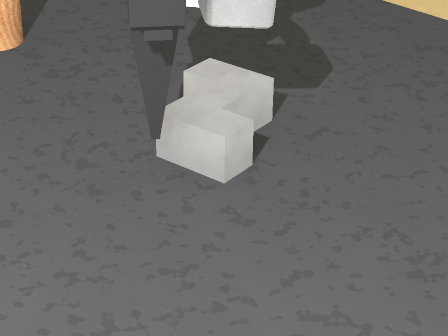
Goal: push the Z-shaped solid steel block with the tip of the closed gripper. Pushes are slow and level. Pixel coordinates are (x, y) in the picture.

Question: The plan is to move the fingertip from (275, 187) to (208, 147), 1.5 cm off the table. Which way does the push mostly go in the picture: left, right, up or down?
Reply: left

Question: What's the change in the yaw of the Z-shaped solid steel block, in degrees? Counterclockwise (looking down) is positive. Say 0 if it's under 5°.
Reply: -18
